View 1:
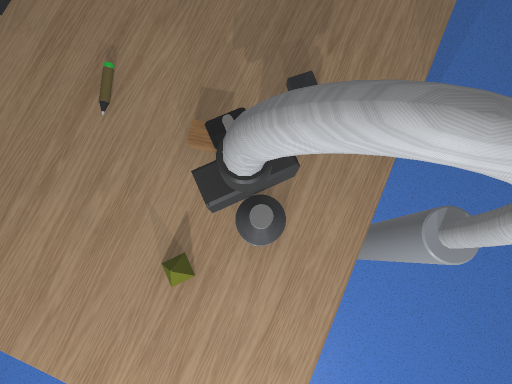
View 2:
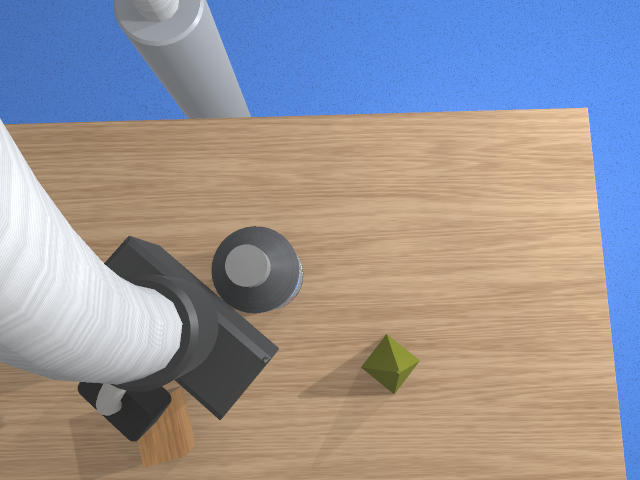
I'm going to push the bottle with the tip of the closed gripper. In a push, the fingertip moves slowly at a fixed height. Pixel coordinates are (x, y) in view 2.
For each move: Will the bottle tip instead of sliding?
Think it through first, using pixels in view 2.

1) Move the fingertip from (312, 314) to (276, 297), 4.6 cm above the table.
Center of mass: (261, 272)
The push is 4.6 cm up, and the edge of the base is 3.3 cm past the center of mass.
Tipping takes table friction over about 0.7, and most tables have less.
Answer: No.
